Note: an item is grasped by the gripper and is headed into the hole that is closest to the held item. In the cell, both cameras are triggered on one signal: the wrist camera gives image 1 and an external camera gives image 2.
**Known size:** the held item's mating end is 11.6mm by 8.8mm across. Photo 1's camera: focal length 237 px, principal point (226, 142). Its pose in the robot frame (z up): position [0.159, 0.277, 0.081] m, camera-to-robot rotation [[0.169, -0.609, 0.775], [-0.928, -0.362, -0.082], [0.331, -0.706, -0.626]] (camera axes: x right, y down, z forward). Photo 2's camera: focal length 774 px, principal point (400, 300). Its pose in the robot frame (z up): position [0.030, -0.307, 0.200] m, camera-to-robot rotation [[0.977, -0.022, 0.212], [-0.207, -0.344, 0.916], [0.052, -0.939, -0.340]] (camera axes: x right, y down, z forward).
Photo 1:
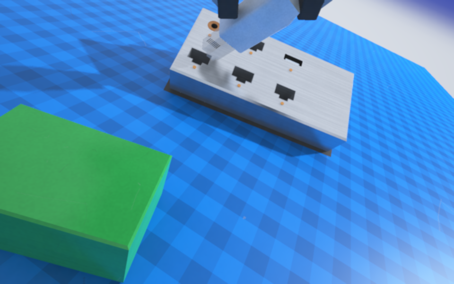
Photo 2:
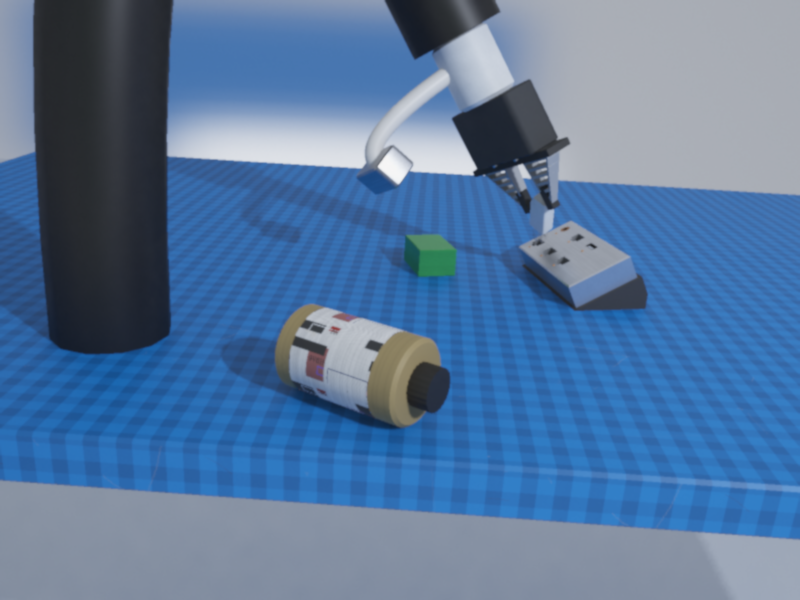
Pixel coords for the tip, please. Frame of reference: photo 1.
(210, 50)
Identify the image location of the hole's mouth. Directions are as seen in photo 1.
(199, 56)
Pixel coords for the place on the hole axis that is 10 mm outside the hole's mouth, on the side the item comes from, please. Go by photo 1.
(201, 43)
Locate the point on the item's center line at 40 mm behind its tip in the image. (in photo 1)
(272, 8)
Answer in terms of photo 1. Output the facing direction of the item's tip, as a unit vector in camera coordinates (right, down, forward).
[-0.73, 0.20, 0.65]
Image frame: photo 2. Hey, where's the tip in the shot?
(539, 237)
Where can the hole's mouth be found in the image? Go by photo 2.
(538, 242)
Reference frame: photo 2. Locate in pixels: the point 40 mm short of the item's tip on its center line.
(542, 206)
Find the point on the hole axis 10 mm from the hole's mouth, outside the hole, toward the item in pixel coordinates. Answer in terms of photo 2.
(534, 232)
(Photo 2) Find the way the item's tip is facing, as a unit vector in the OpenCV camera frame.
[0.10, 0.55, 0.83]
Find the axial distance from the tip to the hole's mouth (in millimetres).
6 mm
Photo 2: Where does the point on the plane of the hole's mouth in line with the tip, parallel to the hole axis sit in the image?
(542, 243)
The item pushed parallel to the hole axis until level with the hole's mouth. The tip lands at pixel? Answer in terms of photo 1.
(208, 57)
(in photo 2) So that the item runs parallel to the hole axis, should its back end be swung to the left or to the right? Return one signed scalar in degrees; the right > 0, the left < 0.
-15
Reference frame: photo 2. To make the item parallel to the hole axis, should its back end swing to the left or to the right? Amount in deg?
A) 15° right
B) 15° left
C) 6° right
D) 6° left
B
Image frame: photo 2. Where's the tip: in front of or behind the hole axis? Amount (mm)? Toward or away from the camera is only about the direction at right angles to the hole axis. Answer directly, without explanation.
In front, 4 mm
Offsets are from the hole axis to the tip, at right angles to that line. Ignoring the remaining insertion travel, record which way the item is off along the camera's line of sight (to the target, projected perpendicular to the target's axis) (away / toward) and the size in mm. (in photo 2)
Toward, 4 mm
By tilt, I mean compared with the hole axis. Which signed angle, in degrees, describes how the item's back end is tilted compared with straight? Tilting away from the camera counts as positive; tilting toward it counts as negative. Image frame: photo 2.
-31°
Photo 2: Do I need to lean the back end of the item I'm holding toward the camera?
No.
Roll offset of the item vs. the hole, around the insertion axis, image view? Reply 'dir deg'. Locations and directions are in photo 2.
ccw 17
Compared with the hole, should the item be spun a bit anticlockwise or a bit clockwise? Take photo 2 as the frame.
clockwise
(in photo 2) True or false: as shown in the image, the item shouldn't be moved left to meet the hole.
False
